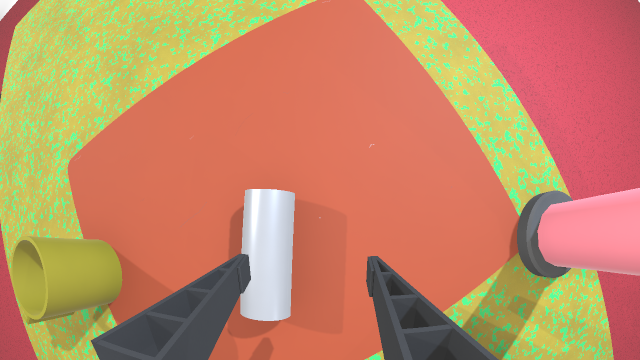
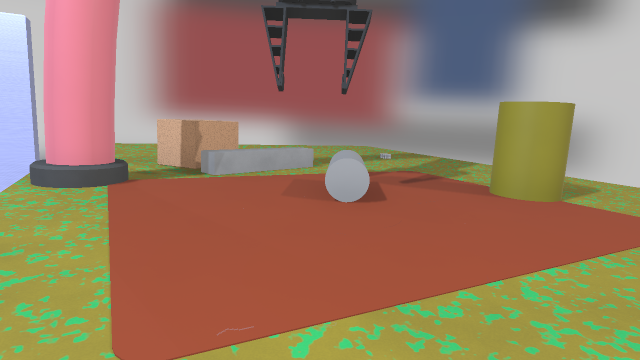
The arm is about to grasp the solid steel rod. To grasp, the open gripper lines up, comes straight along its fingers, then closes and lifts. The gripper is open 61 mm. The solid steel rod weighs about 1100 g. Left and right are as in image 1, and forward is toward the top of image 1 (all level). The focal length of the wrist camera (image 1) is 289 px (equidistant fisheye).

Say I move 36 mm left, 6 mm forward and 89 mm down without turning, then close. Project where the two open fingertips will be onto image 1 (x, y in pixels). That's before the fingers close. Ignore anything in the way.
(239, 246) and (310, 248)

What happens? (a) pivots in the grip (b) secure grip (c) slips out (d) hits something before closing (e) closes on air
b
